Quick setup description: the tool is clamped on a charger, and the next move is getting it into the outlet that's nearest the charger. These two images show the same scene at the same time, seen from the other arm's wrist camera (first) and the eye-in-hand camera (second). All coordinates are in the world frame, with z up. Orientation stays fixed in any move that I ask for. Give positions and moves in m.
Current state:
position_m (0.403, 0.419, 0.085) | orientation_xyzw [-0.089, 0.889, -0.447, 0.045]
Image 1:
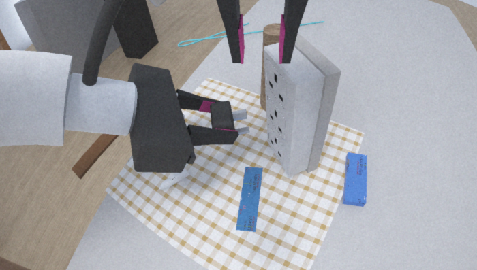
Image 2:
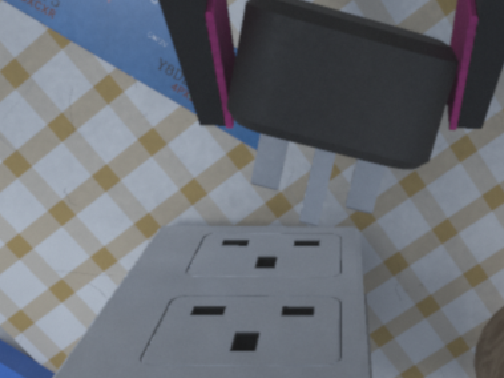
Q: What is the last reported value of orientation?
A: [-0.089, 0.889, -0.447, 0.045]
